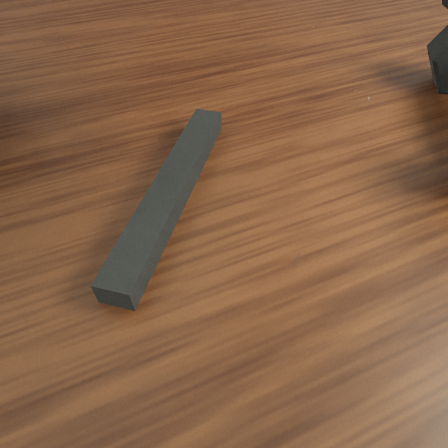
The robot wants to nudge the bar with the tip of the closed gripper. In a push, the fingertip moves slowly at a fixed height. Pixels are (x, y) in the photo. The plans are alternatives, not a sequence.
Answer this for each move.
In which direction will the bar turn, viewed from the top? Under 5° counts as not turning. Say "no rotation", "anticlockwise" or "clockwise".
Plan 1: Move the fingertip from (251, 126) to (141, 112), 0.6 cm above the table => anticlockwise
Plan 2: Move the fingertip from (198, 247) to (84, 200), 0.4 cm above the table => clockwise
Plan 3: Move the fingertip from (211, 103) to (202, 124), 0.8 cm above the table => no rotation
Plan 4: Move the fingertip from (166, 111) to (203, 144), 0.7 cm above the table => clockwise
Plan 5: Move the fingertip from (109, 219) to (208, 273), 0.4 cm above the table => anticlockwise
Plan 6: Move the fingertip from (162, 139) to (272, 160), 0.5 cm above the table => clockwise
